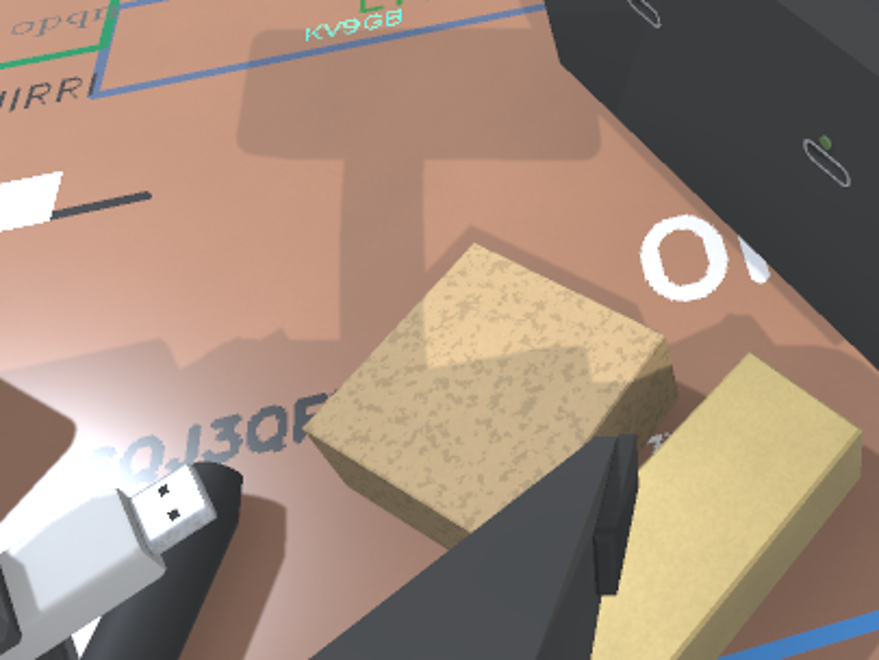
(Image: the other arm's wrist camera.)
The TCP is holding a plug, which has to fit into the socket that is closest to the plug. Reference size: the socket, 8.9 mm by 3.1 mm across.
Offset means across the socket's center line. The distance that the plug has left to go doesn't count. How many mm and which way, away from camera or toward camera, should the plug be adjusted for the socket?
8.5 mm toward the camera.
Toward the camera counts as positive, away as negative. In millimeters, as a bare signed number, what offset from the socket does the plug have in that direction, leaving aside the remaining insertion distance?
-8.5
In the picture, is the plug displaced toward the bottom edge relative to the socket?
No
